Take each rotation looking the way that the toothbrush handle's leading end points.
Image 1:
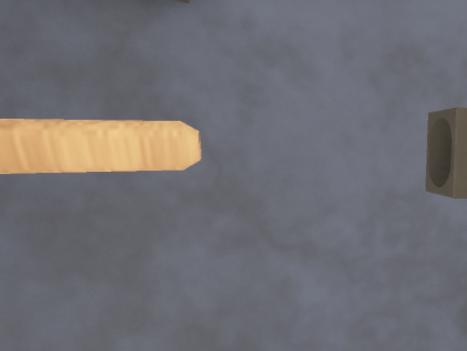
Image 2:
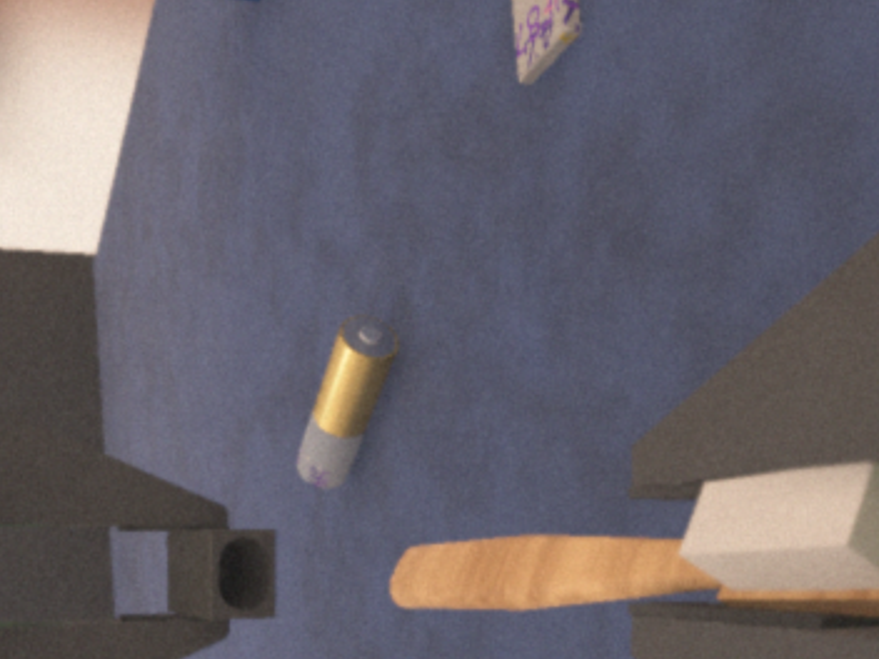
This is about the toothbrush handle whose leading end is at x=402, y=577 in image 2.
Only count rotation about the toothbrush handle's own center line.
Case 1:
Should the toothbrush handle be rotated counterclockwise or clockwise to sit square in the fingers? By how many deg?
27 degrees counterclockwise
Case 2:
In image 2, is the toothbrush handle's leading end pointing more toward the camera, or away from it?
away
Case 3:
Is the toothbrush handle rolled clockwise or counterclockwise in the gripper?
clockwise
